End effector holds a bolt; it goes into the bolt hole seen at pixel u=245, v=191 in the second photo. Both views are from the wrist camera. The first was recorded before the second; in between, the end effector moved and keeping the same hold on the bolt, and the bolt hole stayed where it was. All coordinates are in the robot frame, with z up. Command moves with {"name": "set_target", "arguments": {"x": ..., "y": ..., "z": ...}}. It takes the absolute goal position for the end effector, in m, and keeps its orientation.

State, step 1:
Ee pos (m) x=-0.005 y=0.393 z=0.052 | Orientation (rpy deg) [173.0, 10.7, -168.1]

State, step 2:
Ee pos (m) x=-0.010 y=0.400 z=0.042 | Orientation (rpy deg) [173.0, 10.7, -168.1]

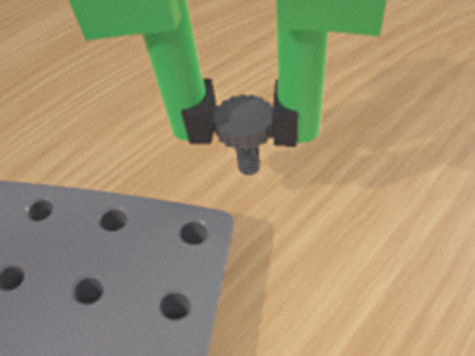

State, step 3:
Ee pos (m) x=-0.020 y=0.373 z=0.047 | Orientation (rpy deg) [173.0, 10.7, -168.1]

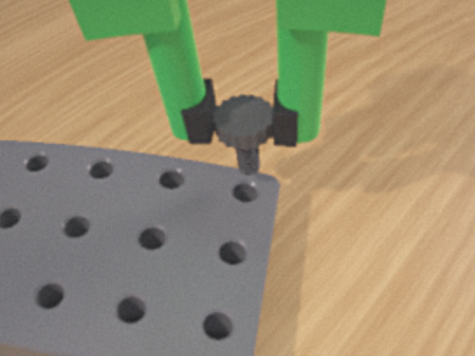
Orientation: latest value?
[173.0, 10.7, -168.1]
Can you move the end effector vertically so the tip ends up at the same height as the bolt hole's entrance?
{"name": "set_target", "arguments": {"x": -0.020, "y": 0.373, "z": 0.040}}
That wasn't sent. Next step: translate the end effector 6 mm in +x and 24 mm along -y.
{"name": "set_target", "arguments": {"x": -0.014, "y": 0.349, "z": 0.047}}
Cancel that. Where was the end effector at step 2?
x=-0.010 y=0.400 z=0.042
